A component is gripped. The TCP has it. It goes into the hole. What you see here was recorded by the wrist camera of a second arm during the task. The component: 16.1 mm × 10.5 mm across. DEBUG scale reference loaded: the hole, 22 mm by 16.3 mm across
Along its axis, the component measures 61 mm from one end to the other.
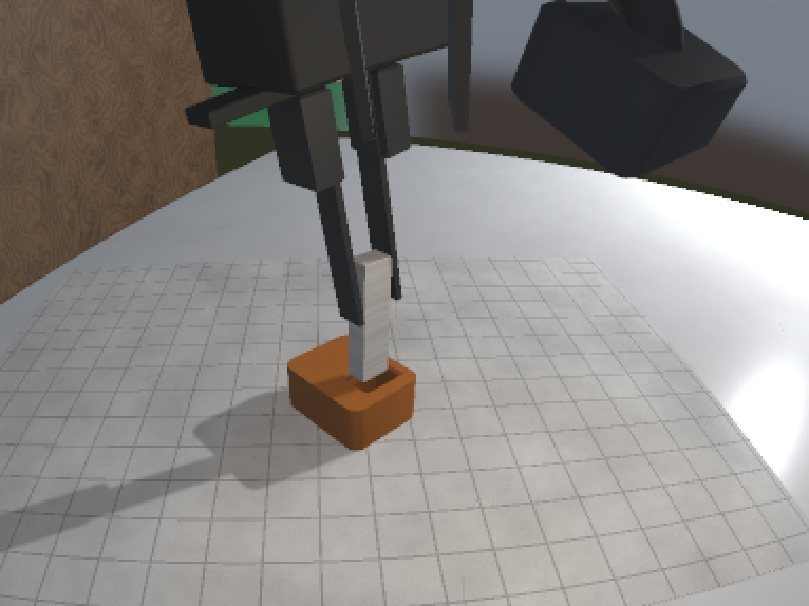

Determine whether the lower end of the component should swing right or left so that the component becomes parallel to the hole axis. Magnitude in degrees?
0°

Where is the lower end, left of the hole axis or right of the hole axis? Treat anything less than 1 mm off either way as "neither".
Left
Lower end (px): (368, 371)
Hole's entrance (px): (371, 374)
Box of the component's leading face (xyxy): [348, 361, 387, 383]
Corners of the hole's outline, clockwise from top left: (344, 376), (376, 359), (399, 373), (366, 391)
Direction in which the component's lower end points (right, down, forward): [-0.04, 0.84, 0.54]
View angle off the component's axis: 55°
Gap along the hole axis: 3 mm
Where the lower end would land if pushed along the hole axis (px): (368, 376)
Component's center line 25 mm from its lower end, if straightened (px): (369, 327)
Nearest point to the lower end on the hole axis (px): (371, 370)
